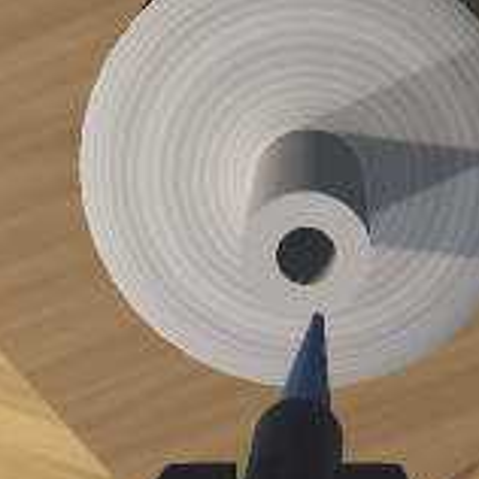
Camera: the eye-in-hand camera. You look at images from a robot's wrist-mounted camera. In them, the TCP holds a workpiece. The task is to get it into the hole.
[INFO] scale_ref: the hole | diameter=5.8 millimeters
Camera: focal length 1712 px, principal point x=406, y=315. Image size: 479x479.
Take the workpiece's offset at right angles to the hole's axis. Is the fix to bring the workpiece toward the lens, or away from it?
Toward the lens, 5 mm.
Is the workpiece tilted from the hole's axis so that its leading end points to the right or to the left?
right
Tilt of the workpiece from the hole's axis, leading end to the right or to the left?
right
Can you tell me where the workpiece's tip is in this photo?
x=318, y=317
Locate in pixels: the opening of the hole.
x=306, y=256
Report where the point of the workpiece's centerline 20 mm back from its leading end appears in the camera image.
x=306, y=391
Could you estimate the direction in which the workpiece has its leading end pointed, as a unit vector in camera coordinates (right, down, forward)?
[0.00, -0.31, 0.95]
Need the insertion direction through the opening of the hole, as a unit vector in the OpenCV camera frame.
[-0.05, -0.30, 0.95]
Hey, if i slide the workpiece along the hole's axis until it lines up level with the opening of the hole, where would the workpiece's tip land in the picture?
x=318, y=310
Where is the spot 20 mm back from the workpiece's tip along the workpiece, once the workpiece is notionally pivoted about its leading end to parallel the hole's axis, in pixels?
x=317, y=389
